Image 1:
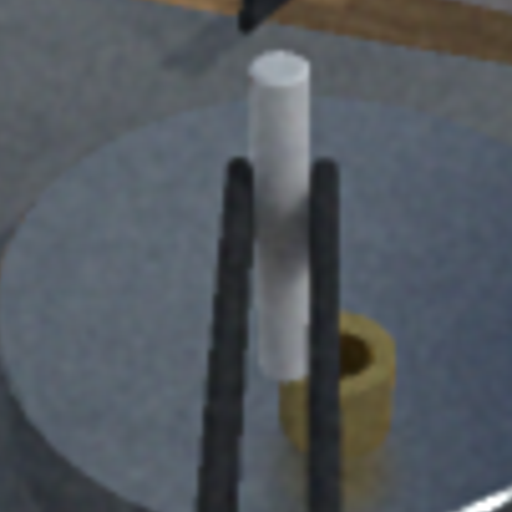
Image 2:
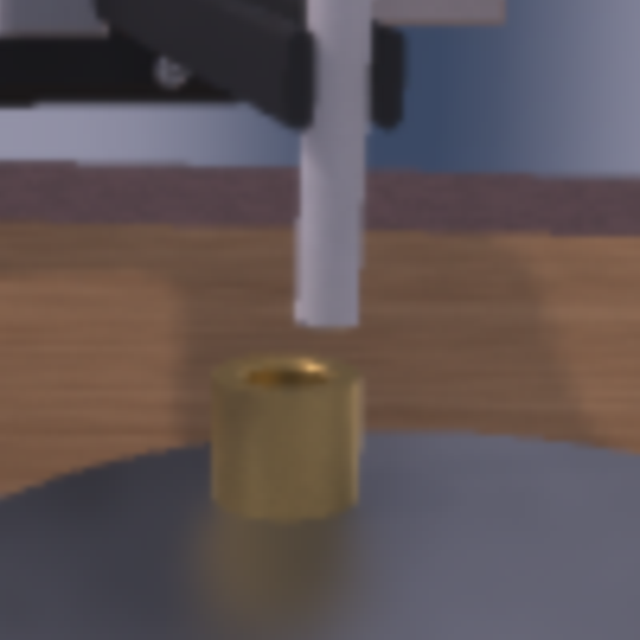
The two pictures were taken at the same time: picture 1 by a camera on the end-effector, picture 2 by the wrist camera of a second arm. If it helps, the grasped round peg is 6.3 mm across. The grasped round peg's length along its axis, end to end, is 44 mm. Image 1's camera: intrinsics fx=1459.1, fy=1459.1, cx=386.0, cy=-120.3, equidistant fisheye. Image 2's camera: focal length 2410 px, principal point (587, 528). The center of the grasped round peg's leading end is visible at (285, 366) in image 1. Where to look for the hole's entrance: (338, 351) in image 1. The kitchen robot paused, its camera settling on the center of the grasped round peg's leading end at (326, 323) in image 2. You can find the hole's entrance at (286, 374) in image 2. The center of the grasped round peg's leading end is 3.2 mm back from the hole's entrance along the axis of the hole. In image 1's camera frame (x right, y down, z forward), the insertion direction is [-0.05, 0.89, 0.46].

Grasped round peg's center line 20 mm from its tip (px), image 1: (282, 242)
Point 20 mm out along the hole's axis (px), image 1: (342, 234)
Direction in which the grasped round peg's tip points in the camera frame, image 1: [-0.02, 0.90, 0.44]
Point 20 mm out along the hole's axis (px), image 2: (287, 173)
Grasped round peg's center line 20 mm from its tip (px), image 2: (334, 128)
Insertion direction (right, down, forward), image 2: [-0.05, 0.94, 0.33]
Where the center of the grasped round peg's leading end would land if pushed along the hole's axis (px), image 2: (326, 353)
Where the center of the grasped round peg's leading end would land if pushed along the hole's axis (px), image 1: (285, 383)
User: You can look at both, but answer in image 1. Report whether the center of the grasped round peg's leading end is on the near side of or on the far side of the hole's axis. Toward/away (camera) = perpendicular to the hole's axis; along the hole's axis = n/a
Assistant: Near side
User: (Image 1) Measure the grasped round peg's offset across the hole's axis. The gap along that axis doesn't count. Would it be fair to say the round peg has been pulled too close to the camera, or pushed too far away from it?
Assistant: pulled
